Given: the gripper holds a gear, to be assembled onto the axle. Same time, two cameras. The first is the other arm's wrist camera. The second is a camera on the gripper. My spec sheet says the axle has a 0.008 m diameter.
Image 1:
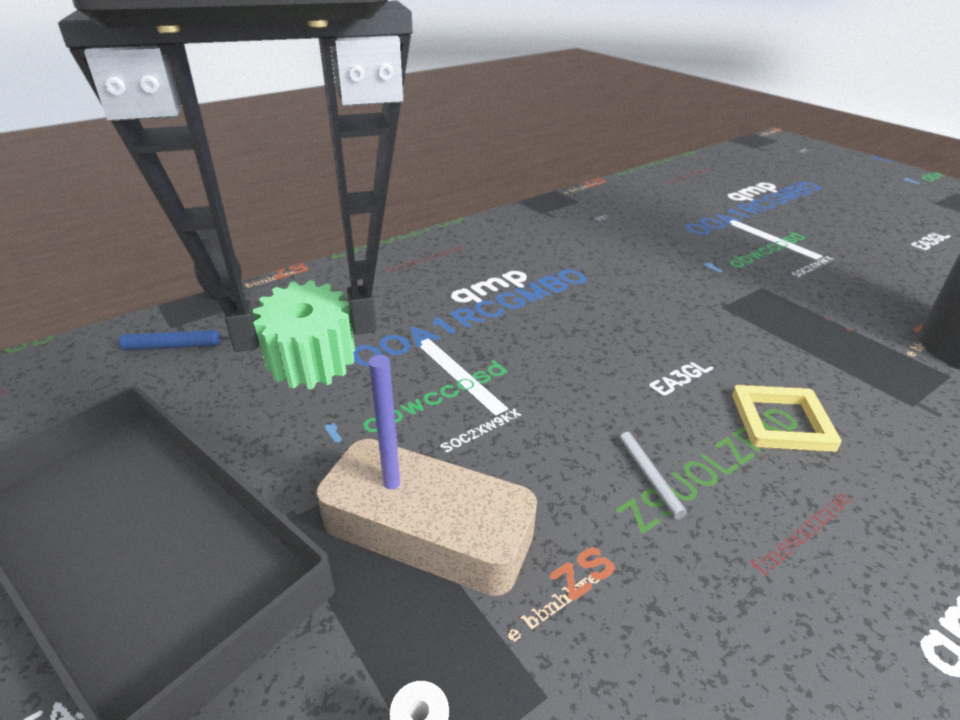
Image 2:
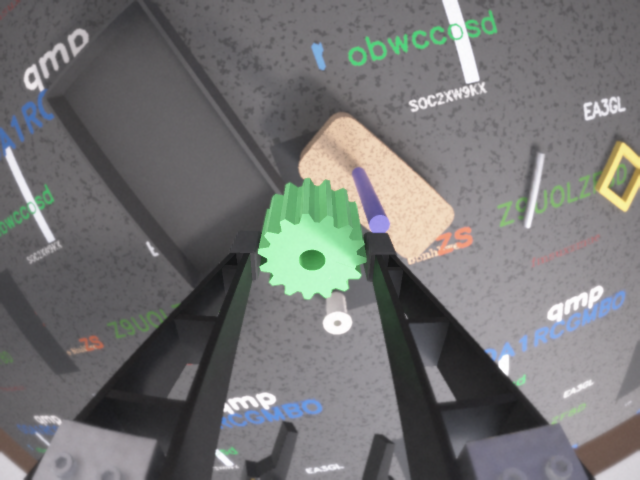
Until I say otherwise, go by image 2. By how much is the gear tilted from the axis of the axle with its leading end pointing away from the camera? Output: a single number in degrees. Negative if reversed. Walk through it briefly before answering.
Leading end at [312, 219]
20 mm back along its center line: [312, 253]
If it were straight, that would be at [312, 244]
The difference has a component of 8.9 px away from the camera
At about 2.87 px/mm, that's 8.9 / 2.87 = 3.1 mm
Its rear end leans asin(3.1 / 20) = 9° that way, so its leading end points towards the camera
Answer: -9
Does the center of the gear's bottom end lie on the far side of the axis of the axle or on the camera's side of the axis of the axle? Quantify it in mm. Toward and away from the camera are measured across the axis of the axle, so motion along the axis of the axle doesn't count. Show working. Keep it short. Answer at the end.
Image 2: leading end at [312, 219], axle at [379, 224]
Image 1: leading end at [310, 356], axle at [379, 361]
Let g be the gap along the axis, d the offset away from image 2's camera, and s the offset to the right in image 2
s ≈ -23.7 mm
In image 2 it looks -10.6 mm out along the axis: 0.44 g + 0.88 d + 0.18 s = -10.6
In image 1 it looks 4.5 mm out along the axis: 0.8 g - 0.57 d + 0.19 s = 4.5
Solving: g = 4.5 mm, d = -9.5 mm
Answer: 9.5 mm to the camera's side
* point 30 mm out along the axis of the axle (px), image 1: [372, 294]
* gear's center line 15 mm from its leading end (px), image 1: [304, 327]
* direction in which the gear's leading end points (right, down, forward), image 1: [-0.05, 0.70, 0.72]
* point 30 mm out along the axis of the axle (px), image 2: [395, 264]
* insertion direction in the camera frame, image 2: [-0.01, -0.44, 0.90]
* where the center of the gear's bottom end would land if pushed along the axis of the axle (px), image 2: [312, 214]
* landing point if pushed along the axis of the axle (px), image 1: [312, 365]
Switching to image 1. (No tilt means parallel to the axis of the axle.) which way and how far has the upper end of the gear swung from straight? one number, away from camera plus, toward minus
-9°
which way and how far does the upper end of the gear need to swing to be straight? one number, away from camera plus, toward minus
+9°
